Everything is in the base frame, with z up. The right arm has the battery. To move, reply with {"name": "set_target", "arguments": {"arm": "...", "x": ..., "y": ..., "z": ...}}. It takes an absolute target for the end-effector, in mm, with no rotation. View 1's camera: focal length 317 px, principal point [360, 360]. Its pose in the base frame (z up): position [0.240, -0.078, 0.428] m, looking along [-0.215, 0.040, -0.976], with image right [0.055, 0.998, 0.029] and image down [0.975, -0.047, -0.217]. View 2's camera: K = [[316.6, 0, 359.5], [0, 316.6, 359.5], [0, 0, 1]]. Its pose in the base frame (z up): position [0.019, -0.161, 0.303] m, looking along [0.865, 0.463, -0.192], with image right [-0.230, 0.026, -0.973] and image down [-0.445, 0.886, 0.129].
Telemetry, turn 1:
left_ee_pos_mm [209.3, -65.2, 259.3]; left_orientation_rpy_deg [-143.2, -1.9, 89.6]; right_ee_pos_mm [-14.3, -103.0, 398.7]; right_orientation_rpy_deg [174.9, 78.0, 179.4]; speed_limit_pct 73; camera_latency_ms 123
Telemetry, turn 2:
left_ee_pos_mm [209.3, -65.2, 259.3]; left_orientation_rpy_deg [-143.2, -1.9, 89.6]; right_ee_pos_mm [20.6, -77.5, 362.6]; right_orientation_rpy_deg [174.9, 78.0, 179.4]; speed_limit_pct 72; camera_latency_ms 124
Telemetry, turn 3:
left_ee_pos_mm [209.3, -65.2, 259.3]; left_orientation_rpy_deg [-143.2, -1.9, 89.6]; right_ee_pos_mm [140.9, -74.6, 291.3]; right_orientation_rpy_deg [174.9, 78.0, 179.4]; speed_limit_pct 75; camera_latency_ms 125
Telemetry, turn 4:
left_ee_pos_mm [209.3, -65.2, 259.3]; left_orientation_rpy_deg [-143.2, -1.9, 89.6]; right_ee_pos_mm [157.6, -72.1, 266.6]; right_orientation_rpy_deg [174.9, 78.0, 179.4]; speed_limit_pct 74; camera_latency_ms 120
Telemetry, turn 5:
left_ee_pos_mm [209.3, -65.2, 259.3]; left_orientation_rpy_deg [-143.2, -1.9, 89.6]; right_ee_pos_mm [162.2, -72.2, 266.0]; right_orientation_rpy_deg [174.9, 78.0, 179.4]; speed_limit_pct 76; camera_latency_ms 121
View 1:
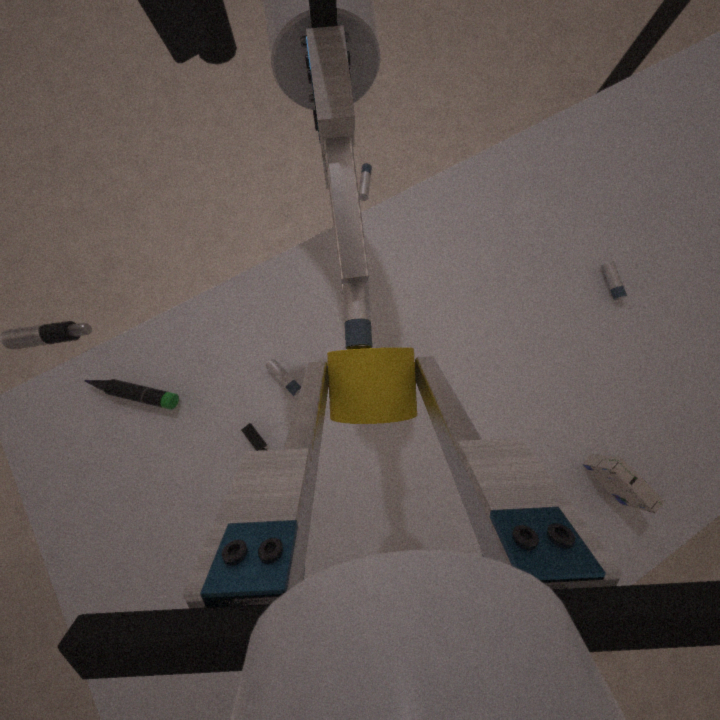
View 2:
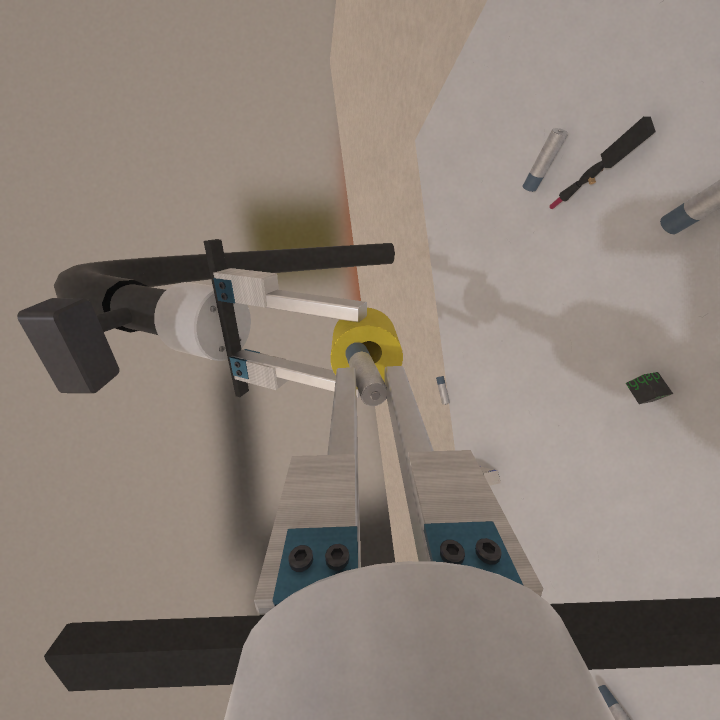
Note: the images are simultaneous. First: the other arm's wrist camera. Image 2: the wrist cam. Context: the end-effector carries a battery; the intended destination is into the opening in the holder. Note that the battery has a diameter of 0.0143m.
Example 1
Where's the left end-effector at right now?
[209.3, -65.2, 259.3]
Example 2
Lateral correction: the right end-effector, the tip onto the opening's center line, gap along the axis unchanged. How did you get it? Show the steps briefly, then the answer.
Now at [162.2, -72.2, 266.0]
Move by [-1.6, 1.6, -7.9]
x: 162.2 - 1.6 = 160.6
y: -72.2 + 1.6 = -70.6
z: 266.0 - 7.9 = 258.1
Answer: {"name": "set_target", "arguments": {"arm": "right", "x": 160.6, "y": -70.6, "z": 258.1}}
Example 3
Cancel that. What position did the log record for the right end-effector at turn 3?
[140.9, -74.6, 291.3]
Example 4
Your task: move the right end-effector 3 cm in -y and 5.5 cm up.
{"name": "set_target", "arguments": {"arm": "right", "x": 162.2, "y": -102.2, "z": 321.0}}
